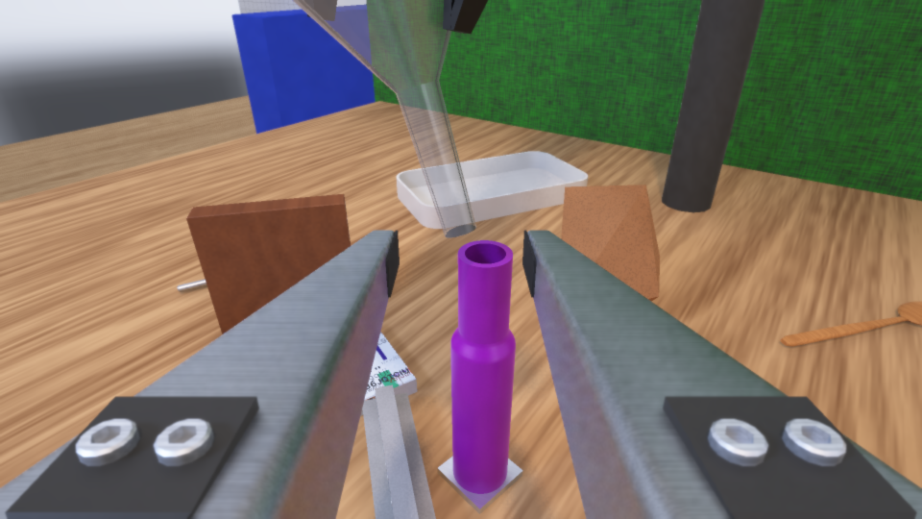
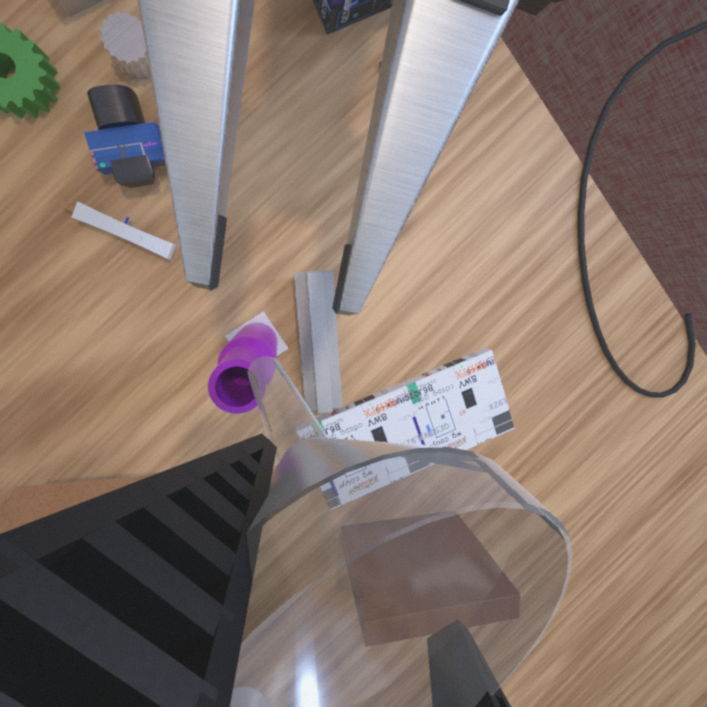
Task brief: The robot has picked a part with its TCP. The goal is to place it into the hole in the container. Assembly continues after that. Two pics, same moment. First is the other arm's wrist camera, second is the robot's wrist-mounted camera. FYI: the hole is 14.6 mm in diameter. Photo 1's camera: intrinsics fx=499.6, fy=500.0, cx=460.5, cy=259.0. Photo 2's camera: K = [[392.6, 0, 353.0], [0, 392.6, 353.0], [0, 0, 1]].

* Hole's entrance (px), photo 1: (485, 253)
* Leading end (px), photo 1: (460, 231)
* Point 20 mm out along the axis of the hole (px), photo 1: (486, 201)
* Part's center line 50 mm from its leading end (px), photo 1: (413, 72)
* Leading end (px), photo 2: (265, 371)
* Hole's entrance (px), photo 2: (237, 386)
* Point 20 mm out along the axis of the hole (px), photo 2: (229, 403)
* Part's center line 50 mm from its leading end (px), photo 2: (314, 474)
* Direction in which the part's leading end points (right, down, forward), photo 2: [-0.39, -0.40, 0.83]
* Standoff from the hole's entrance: 13.6 mm
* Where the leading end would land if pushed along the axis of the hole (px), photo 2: (266, 363)
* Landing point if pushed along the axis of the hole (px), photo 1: (460, 267)

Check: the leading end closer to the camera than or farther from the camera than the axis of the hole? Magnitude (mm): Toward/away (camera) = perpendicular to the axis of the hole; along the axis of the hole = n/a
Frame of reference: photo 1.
Closer, 10.0 mm

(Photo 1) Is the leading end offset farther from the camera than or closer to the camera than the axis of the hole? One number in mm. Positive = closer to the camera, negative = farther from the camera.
10.0

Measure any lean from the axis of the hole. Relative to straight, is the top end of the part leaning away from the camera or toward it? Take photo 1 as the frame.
It leans 12 degrees away from the camera.

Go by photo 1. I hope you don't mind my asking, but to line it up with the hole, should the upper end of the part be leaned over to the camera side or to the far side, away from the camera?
Camera side

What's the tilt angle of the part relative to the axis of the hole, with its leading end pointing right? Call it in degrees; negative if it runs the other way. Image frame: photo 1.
16

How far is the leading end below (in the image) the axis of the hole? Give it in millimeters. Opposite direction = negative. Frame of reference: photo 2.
-7.9

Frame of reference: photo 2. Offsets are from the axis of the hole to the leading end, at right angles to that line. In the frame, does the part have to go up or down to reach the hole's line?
It has to go down in the frame.
